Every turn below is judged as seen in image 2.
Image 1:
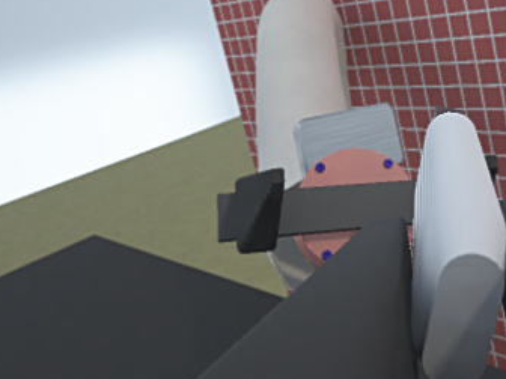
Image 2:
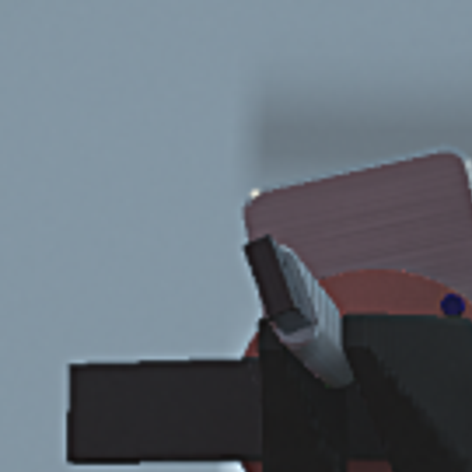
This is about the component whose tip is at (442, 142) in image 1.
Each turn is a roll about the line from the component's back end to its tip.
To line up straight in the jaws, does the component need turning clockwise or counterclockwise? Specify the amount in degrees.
clockwise, 19.1 deg
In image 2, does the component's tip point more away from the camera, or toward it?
toward
